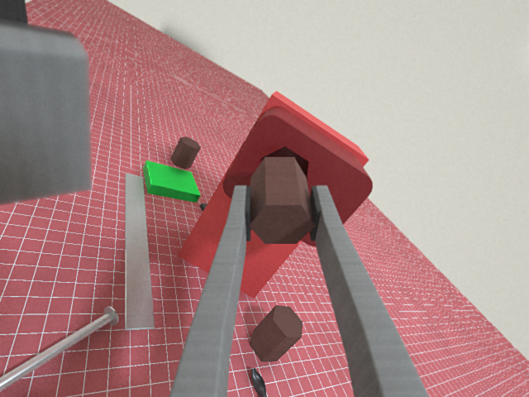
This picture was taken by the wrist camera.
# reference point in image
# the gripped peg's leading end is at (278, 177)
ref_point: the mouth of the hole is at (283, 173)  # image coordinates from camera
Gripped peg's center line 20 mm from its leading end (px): (280, 202)
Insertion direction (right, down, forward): [0.11, -0.41, 0.91]
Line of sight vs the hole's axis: 19°
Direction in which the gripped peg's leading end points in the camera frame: [-0.01, -0.68, 0.74]
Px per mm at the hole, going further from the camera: 1.6
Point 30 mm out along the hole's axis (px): (280, 193)
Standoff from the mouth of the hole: 12 mm
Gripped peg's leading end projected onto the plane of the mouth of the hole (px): (279, 170)
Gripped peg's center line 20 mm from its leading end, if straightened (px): (275, 191)
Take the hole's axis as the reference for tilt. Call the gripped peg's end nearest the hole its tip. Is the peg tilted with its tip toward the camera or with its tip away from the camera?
It's tilted 17° with its tip toward the camera.
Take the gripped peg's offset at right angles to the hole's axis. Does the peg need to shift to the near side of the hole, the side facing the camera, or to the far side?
far
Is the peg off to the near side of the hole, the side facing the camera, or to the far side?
near
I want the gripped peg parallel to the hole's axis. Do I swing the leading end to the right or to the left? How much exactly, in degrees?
9° right
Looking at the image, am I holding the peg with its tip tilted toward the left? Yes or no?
Yes
